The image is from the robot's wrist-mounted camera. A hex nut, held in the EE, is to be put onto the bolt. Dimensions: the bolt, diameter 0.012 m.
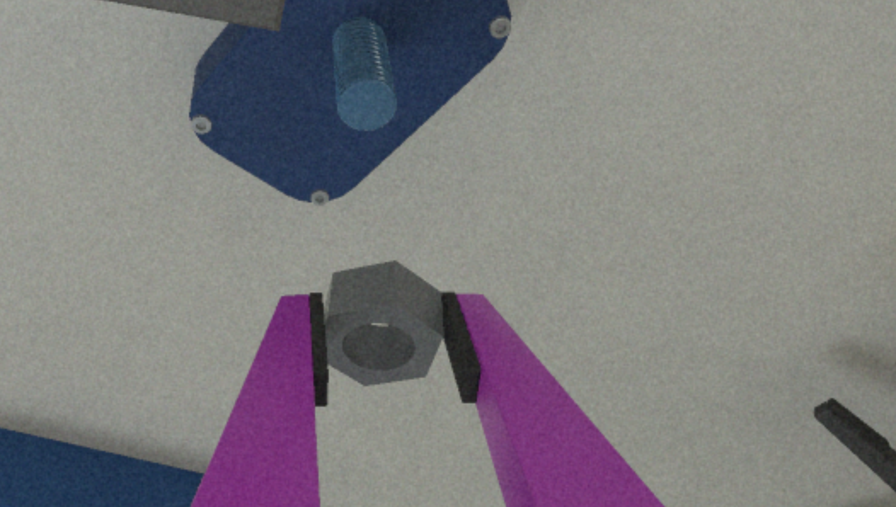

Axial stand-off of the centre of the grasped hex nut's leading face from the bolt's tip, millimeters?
38 mm

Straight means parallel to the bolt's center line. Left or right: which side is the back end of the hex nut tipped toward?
Left

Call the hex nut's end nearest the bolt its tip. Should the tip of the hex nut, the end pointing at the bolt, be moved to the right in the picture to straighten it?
No

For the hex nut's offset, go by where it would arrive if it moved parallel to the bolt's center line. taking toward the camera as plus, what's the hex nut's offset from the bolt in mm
-15 mm

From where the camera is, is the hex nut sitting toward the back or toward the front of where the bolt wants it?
back

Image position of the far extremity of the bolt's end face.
(370,131)

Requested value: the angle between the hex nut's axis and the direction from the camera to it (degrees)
47 degrees

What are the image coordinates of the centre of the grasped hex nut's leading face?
(381,302)

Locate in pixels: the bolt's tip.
(367,107)

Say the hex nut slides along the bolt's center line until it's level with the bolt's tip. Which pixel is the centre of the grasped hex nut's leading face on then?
(365,168)

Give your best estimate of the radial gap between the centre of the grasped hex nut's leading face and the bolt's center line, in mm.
15 mm
